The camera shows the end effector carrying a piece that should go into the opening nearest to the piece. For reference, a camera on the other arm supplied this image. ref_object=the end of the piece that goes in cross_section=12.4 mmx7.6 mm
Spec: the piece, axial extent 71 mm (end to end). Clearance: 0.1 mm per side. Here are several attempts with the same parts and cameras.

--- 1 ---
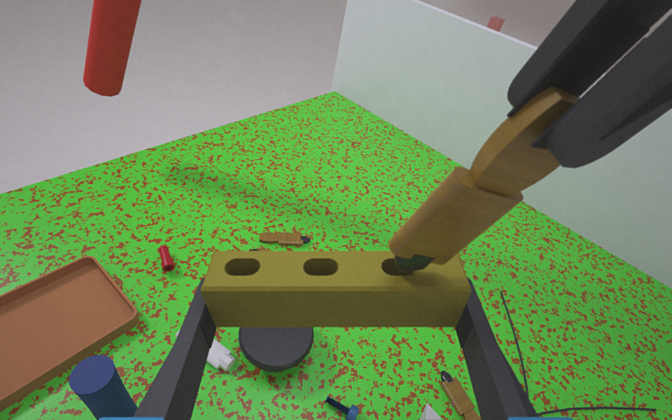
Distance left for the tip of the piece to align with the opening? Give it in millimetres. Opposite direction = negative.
0.7
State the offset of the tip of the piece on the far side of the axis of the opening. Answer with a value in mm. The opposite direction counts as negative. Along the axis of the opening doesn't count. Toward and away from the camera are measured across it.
-2.1
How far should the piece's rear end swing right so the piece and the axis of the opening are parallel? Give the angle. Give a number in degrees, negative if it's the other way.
-24
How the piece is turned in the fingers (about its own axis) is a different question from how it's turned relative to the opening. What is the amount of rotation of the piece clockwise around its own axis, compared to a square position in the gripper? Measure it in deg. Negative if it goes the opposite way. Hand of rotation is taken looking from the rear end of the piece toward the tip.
16
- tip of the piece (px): [400, 267]
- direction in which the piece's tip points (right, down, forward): [-0.38, 0.59, 0.71]

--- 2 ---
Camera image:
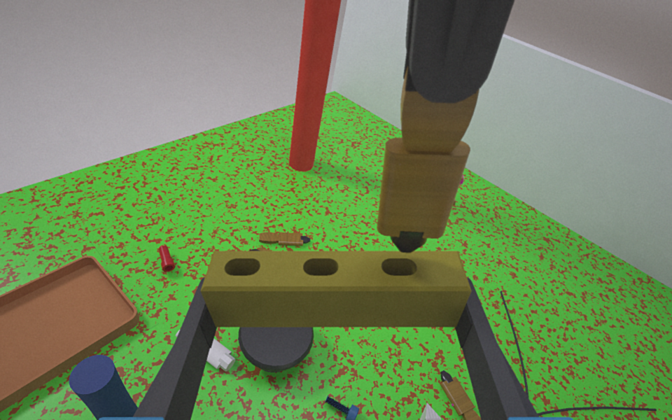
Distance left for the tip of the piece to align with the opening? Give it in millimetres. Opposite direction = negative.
1.2
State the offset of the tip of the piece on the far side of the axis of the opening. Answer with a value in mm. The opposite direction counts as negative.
4.9
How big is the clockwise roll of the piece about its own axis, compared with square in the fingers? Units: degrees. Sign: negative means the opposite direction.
0
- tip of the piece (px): [405, 249]
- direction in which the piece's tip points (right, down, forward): [0.01, 0.69, 0.73]
